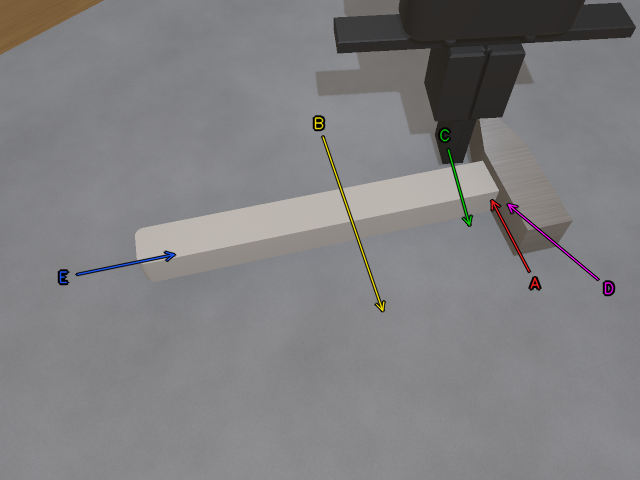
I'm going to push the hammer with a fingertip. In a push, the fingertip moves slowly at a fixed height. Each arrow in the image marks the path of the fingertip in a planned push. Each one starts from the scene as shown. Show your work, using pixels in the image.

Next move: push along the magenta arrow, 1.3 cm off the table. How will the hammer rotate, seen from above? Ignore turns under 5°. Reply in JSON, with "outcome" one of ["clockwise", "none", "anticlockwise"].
Center of mass: [489, 187]
Path: [598, 279] to [508, 204]
Looking along the push, its line passes 0.2 cm left of the center of mass.
That leaves almost no lever to turn it.
Answer: {"outcome": "none"}

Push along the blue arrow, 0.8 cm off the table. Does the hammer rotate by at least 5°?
Center of mass: [489, 187]
Path: [77, 274] to [174, 254]
The line of the push goes through the center of mass.
That leaves almost no lever to turn it.
Answer: No.
